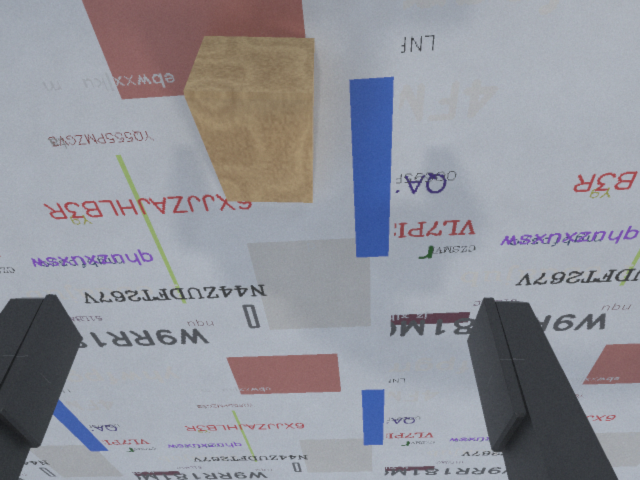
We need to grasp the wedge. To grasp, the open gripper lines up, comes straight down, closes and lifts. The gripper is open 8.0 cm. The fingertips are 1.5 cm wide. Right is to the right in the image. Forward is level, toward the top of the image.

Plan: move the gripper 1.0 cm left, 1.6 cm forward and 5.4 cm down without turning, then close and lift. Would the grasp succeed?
No

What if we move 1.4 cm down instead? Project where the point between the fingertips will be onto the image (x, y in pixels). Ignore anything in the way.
(276, 264)

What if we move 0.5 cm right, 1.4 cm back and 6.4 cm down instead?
(307, 170)

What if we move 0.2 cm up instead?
(271, 324)
